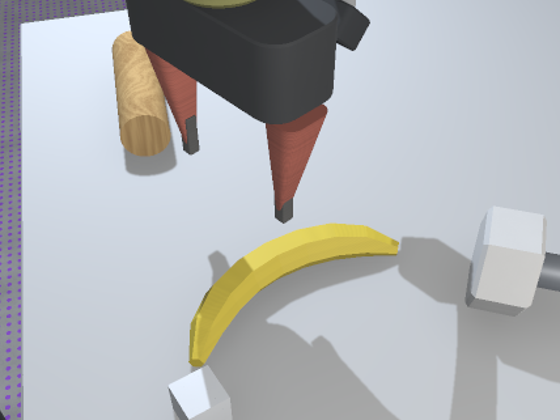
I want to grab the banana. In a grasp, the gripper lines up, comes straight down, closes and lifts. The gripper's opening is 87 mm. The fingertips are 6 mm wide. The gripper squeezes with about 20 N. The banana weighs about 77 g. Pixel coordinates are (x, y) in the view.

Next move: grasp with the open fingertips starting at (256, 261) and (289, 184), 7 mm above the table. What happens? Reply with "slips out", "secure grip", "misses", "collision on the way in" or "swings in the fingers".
collision on the way in
